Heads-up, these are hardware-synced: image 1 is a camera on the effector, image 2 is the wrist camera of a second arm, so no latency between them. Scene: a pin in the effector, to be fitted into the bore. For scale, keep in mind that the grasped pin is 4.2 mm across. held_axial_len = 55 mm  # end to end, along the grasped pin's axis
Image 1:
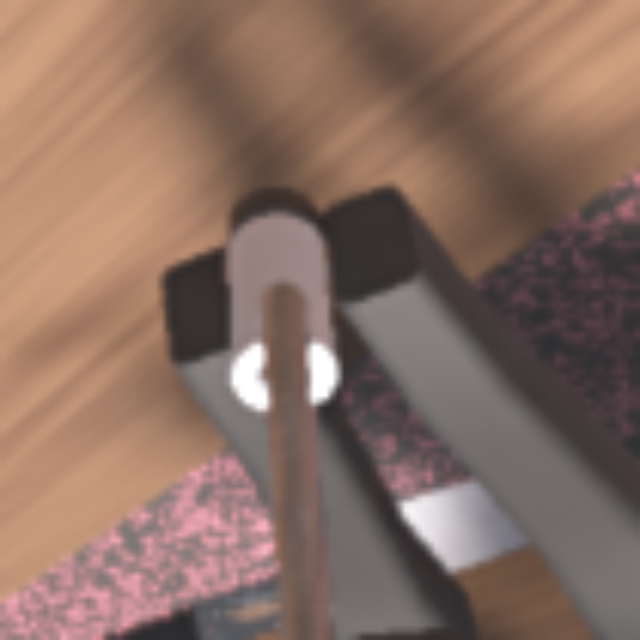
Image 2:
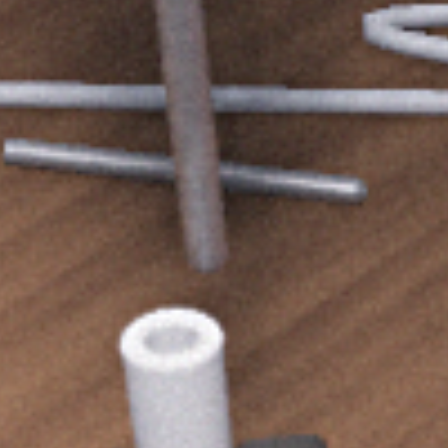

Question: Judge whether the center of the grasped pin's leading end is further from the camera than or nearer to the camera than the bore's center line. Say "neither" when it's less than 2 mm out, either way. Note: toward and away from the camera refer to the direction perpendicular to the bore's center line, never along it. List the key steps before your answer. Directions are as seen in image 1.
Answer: Image 1: tip at (282, 288), bore at (284, 377)
Image 2: tip at (209, 270), bore at (171, 335)
Let g be the gap along the axis, d the offset away from image 1's camera, and s the offset to the right in image 1
s ≈ 0.3 mm
In image 1 it looks -8.0 mm out along the axis: 0.7 g + 0.72 d = -8.0
In image 2 it looks 6.0 mm out along the axis: 0.83 g - 0.52 d - 0.21 s = 6.0
Solving: g = 0.2 mm, d = -11.3 mm
=> nearer
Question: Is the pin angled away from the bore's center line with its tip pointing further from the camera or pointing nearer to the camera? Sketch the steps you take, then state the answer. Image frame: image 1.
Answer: Tip at (282, 288)
30 mm back along its center line: (302, 562)
If it were straight, that would be at (301, 543)
The difference has a component of 19.7 px further from the camera
At about 8.27 px/mm, that's 19.7 / 8.27 = 2.4 mm
Its tail end leans asin(2.4 / 30) = 5° that way, so its tip points nearer to the camera
=> nearer
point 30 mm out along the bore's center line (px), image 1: (304, 631)
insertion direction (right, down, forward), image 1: [-0.16, -0.65, 0.74]
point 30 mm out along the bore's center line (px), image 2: (139, 35)
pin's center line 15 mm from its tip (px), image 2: (193, 141)
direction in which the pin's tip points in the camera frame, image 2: [0.04, 0.84, 0.54]
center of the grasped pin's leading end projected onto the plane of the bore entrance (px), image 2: (209, 272)
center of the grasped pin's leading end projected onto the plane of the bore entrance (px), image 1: (281, 286)
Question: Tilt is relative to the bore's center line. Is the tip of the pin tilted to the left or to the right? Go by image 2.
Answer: The tip is tilted to the right.
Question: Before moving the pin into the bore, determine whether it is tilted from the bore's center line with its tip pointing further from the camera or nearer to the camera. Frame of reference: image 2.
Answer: further
